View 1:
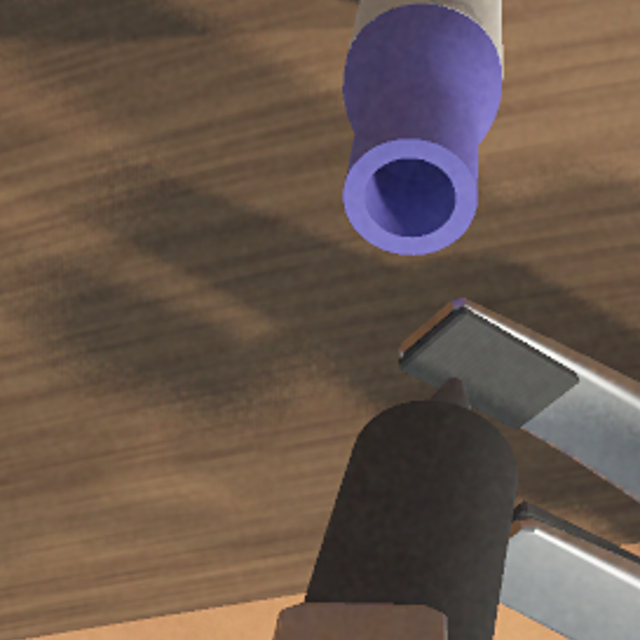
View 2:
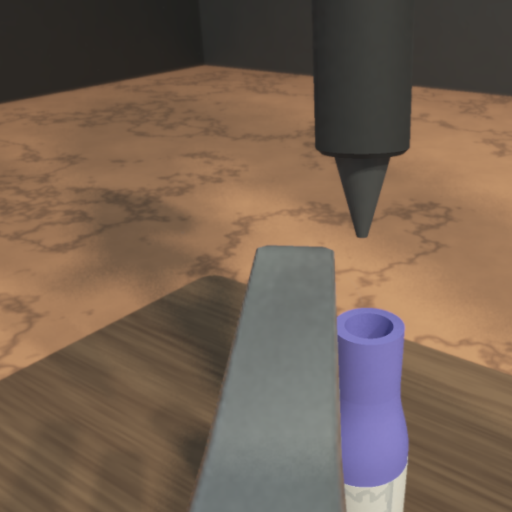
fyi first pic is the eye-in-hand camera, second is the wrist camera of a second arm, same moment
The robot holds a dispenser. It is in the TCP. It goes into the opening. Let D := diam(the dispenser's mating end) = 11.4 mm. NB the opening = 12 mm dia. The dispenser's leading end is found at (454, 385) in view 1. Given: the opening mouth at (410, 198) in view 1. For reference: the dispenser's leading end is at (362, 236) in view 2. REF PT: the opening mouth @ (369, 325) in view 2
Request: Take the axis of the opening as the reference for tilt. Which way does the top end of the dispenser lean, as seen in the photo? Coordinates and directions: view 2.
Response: Left
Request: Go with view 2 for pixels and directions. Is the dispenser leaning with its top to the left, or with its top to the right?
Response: Top to the left
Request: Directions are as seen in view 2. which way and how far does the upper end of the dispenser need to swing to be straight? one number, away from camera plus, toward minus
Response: -7.0°
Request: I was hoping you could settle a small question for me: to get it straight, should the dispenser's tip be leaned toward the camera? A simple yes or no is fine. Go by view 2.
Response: No
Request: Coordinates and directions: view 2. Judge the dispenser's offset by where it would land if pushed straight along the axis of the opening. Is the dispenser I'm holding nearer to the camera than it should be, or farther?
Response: It's nearer than it should be.
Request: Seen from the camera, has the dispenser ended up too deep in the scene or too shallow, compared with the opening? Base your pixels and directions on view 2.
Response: Too shallow
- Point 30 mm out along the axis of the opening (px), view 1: (397, 322)
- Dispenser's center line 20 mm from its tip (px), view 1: (431, 483)
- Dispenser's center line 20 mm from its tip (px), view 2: (362, 134)
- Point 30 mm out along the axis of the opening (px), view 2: (374, 208)
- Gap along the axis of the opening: 28.2 mm
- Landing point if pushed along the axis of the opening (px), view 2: (358, 352)
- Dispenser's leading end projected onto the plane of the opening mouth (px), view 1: (459, 264)
